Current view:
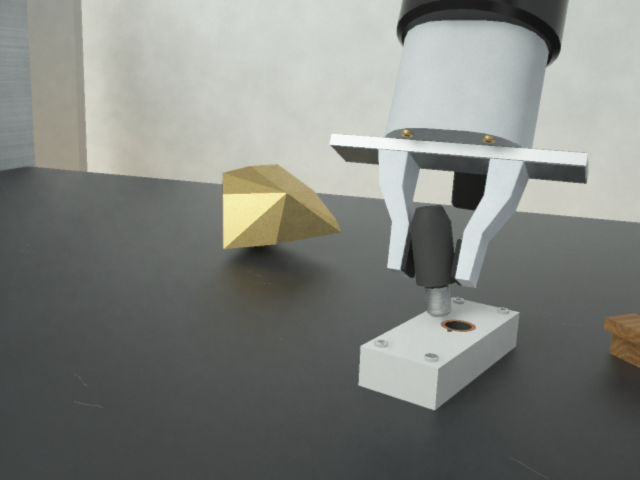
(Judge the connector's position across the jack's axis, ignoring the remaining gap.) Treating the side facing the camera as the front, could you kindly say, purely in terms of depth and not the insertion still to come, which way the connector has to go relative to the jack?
Toward the front
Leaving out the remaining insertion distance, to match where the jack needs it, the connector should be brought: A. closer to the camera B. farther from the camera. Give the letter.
A
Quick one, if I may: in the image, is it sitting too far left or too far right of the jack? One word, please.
left
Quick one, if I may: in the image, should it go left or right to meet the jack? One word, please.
right
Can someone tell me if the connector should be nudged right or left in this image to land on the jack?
It should be nudged right.
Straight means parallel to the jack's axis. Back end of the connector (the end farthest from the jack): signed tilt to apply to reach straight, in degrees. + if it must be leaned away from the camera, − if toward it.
-4.1°
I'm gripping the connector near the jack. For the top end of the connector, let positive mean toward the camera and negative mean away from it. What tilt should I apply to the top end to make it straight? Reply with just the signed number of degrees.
4.1
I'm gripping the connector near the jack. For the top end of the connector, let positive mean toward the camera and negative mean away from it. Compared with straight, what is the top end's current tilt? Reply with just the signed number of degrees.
-4.1
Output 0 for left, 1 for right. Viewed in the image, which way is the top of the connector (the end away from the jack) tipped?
0
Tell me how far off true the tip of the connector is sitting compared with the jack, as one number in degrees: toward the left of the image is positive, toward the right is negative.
-10.0°
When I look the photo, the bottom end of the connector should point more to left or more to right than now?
left
